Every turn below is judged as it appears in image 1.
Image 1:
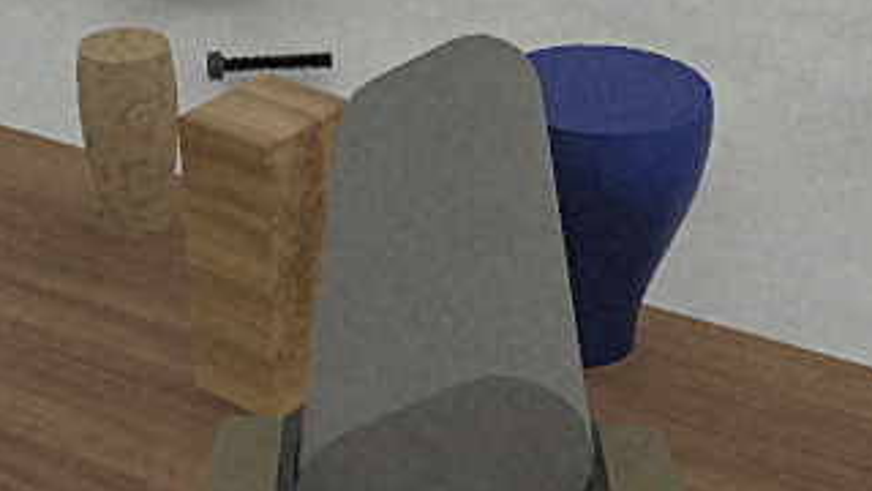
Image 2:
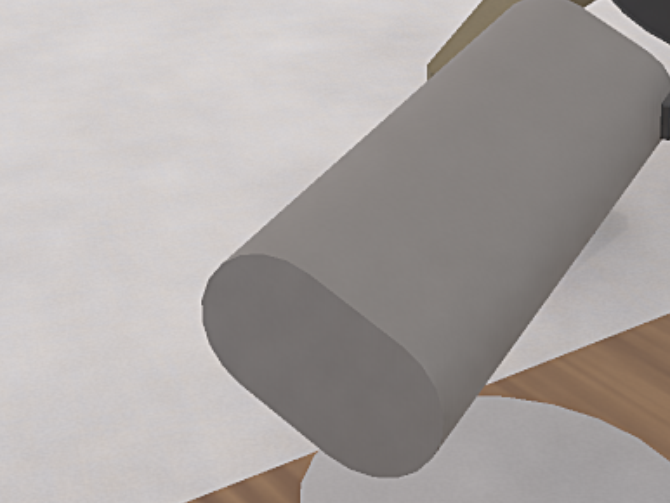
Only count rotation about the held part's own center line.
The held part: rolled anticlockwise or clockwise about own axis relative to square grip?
anticlockwise

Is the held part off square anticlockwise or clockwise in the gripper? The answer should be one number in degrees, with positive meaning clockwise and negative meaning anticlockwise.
-29.4
